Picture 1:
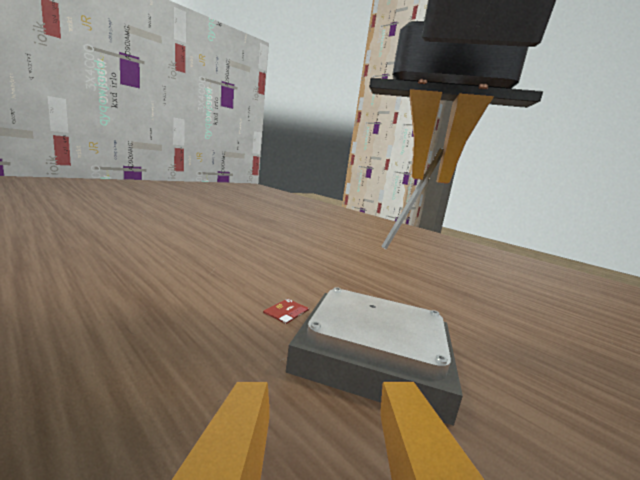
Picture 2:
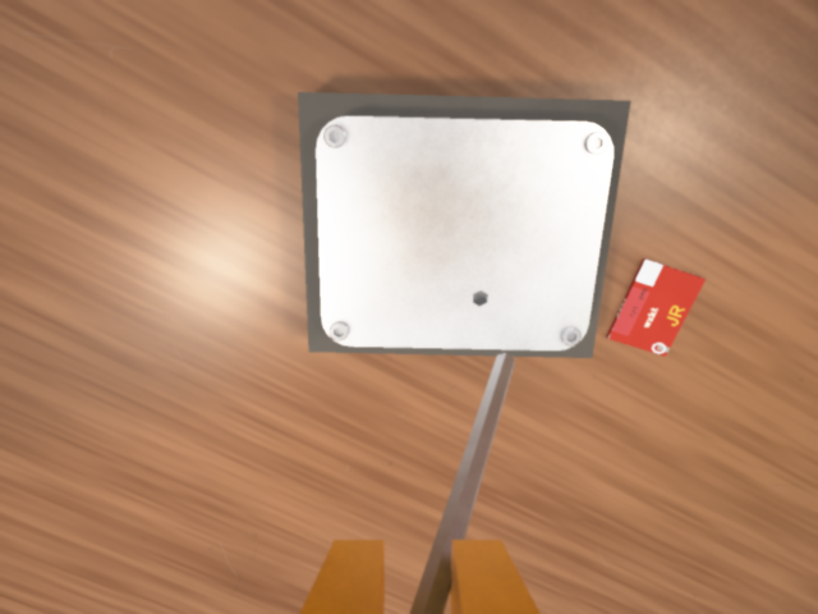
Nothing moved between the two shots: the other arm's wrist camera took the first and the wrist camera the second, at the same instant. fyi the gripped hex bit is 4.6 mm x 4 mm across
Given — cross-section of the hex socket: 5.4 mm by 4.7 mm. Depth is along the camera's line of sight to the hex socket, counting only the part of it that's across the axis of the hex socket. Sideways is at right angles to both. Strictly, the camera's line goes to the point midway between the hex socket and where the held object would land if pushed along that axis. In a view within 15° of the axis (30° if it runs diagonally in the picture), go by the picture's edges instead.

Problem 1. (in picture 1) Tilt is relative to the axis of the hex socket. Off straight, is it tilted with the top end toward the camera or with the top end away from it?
Top away

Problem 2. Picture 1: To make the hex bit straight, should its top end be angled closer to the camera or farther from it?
It should be angled closer to the camera.

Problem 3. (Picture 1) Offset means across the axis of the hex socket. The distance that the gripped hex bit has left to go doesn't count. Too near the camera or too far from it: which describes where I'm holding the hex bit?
Too far from it.

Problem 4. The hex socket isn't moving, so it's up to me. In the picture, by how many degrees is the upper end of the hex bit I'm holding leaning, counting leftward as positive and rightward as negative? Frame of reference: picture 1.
-20°

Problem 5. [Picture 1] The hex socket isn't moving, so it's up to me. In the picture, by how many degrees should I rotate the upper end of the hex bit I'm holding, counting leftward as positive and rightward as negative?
20°

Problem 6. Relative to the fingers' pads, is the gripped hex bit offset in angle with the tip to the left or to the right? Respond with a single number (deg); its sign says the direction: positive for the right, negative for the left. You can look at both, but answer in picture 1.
-19
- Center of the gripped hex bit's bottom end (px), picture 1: (383, 248)
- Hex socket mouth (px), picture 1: (372, 306)
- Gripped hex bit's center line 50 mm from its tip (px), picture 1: (421, 184)
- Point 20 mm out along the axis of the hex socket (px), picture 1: (377, 281)
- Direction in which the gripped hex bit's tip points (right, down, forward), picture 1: [-0.49, 0.86, 0.11]
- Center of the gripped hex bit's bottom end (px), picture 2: (505, 360)
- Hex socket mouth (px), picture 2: (480, 298)
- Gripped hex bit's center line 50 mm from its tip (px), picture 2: (446, 550)
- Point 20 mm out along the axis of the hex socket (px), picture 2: (489, 320)
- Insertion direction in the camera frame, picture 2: [0.00, -0.32, 0.95]
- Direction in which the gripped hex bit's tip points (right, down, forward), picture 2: [0.33, -0.50, 0.80]
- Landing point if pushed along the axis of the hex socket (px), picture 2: (480, 300)
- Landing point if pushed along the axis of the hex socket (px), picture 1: (372, 306)
